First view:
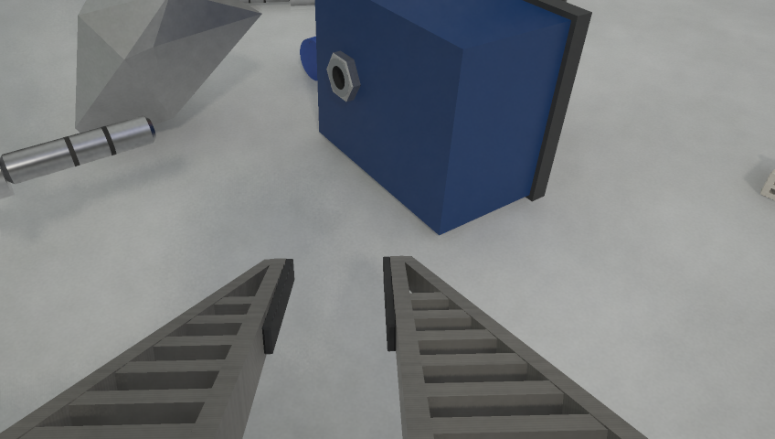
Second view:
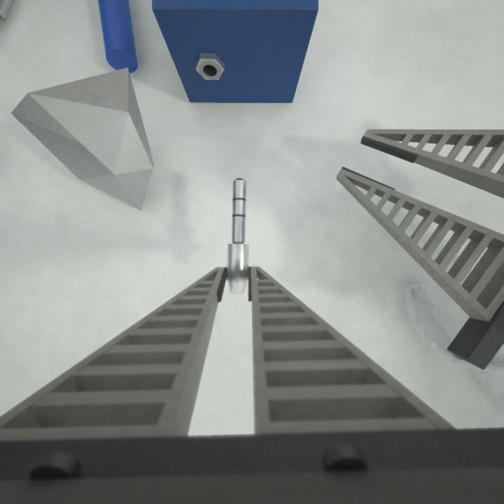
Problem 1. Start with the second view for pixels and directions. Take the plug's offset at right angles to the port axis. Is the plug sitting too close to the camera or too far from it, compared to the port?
Too close

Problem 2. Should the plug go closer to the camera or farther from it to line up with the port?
Farther

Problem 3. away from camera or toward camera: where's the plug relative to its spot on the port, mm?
toward camera, 10.0 mm

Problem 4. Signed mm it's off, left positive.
-14.3 mm

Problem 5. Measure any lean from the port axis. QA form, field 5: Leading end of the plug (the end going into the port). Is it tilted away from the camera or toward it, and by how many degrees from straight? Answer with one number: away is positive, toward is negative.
-2.4°
